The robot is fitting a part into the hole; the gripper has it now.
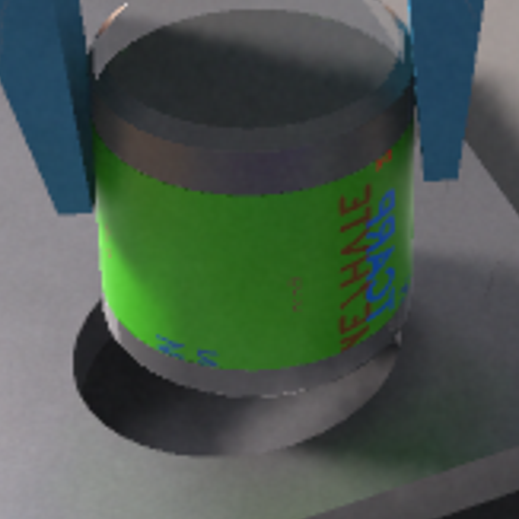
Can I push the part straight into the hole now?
No. Tilt the part's top 4.6° to the left, pivoting on its lower end. Move the part 3.5 mm to the left and 2.2 mm nearer to the camera. Then push it straight in.
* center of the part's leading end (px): (258, 304)
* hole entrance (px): (237, 341)
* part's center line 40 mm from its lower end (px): (252, 53)
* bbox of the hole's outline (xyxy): [73, 237, 401, 457]
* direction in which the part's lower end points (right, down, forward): [-0.03, 0.85, 0.53]
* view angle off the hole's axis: 49.4°
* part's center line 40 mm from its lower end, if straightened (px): (226, 56)
